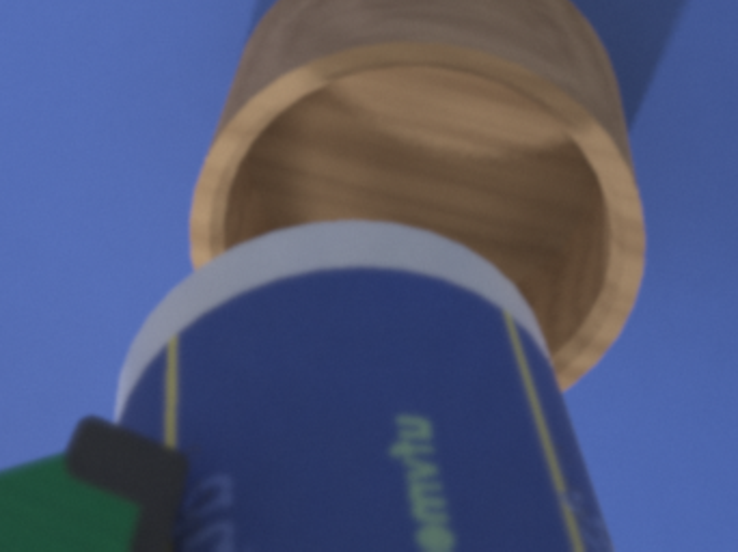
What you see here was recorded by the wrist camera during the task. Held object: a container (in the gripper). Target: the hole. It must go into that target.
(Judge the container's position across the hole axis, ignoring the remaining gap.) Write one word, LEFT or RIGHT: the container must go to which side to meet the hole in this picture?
RIGHT
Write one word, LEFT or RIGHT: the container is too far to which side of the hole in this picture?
LEFT
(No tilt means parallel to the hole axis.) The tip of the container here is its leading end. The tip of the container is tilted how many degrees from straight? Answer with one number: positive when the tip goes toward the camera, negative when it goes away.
+2°
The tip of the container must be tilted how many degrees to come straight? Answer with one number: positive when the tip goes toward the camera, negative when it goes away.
-2°
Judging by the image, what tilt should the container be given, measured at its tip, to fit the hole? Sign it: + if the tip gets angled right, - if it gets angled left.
11°
